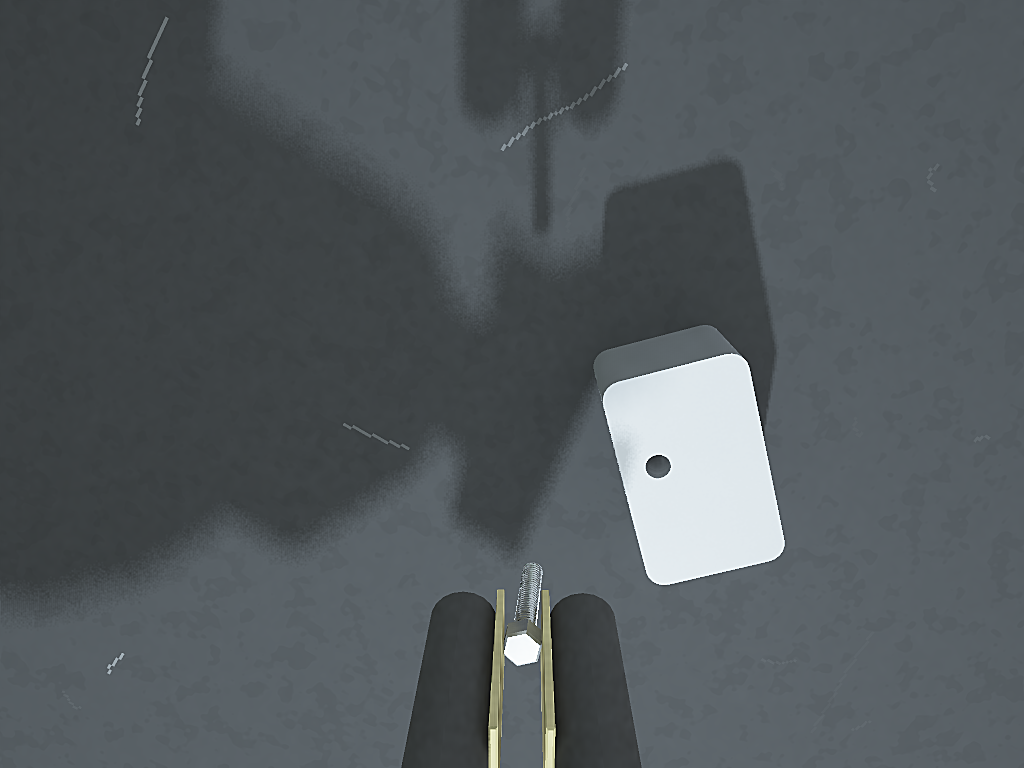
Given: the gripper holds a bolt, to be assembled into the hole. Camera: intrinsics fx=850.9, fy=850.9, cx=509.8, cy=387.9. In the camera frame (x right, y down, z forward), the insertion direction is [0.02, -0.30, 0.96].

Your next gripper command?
Tilt the bolt's tail end 4 degrees right, pivoting on its tip. Shift the bolt 28.8 mm right and 9.6 mm towards the camera. Then slide it straight in.

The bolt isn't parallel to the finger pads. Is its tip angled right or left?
right
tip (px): (532, 570)
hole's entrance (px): (658, 466)
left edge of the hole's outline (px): (645, 468)
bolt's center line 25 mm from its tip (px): (522, 645)
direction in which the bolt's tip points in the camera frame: [0.09, -0.30, 0.95]
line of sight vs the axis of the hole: 24 degrees
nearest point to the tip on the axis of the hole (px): (671, 502)
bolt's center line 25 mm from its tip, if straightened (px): (533, 645)
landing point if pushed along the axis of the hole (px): (532, 529)
